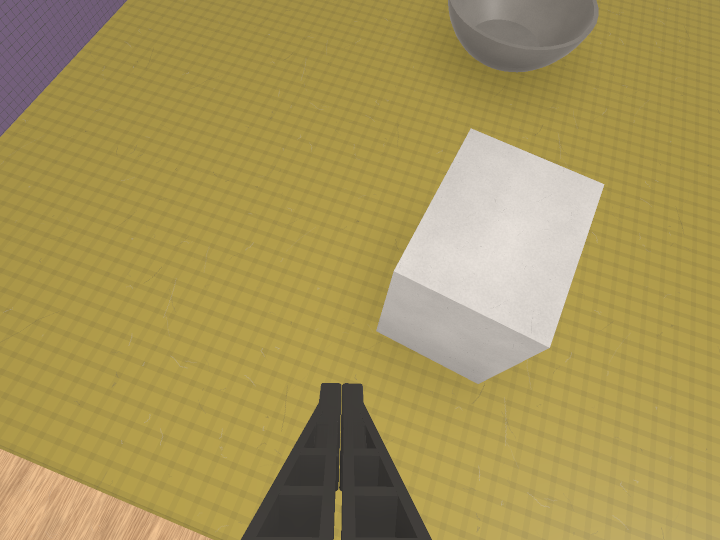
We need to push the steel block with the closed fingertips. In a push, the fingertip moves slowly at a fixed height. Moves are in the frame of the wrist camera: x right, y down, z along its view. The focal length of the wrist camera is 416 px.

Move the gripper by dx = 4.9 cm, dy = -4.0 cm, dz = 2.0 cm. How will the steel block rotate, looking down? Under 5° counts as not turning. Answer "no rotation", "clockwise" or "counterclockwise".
no rotation

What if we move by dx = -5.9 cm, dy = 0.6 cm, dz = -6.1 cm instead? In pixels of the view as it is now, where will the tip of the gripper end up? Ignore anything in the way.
(104, 492)

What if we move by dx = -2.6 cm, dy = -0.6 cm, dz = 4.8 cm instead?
(296, 357)
